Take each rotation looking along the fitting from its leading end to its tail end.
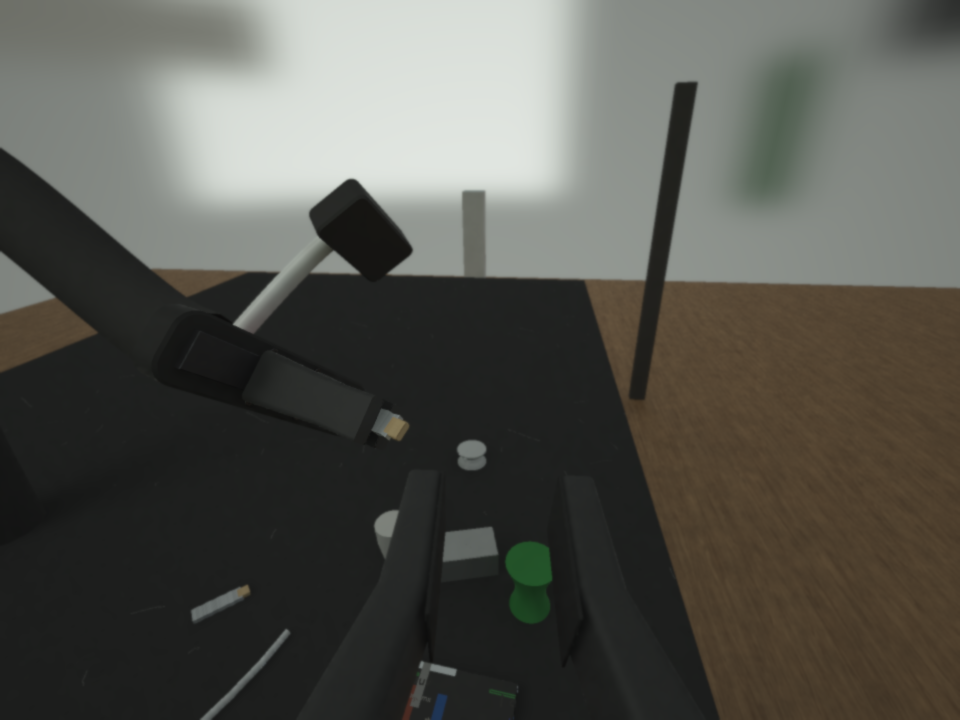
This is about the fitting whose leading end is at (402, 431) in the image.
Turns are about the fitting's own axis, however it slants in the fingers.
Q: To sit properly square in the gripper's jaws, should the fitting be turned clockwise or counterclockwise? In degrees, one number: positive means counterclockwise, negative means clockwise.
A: 14.2
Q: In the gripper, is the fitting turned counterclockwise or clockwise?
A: Clockwise
